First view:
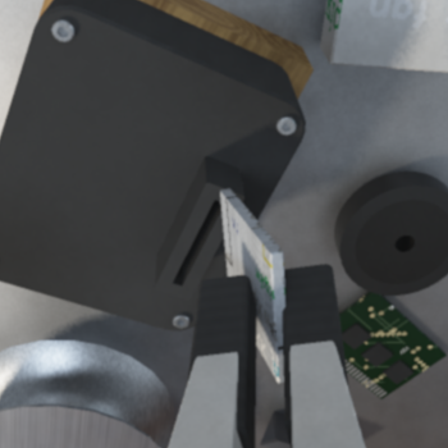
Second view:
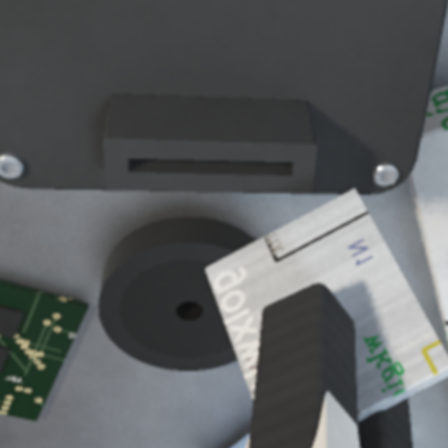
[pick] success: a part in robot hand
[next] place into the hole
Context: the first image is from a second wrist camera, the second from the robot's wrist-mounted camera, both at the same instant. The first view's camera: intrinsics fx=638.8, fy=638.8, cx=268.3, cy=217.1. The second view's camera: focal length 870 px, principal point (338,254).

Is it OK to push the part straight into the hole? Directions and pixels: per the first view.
Not yet. Tilt the part's rear end 12° left and 11° away from the camera, pivoting on its leading end. Twist it 28° clockwise, as seen from its rear end. Move the part 6.8 mm left and 7.7 mm away from the camera. Then guide it straight in.

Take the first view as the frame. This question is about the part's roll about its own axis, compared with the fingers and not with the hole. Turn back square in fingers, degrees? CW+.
-7°
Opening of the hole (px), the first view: (197,244)
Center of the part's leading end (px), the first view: (229,244)
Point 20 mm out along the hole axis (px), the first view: (199,301)
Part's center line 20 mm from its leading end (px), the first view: (258,287)
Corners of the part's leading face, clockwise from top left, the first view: (219,189), (229,188), (238,295), (229,297)
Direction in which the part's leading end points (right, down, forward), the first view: [-0.31, -0.34, 0.89]
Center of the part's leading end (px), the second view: (282,231)
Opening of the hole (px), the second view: (211,167)
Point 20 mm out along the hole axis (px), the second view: (213,253)
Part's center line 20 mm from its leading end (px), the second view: (331,339)
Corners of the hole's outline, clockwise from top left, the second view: (127,158), (293,162), (292,175), (127,172)
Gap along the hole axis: 11.9 mm
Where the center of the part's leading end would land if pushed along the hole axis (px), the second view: (276,183)
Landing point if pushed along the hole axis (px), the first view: (226,214)

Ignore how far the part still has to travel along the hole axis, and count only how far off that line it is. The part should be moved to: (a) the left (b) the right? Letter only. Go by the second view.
a

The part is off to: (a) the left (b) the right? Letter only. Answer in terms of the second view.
b
